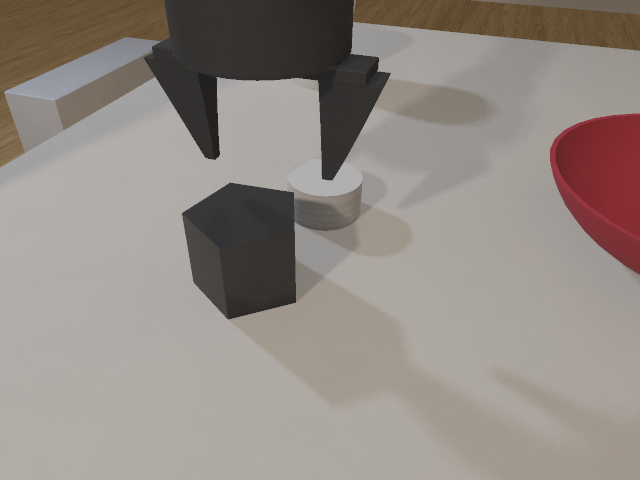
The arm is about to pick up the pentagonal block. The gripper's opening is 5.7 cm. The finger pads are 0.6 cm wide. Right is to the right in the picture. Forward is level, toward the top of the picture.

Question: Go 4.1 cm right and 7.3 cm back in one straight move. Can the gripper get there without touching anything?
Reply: Yes
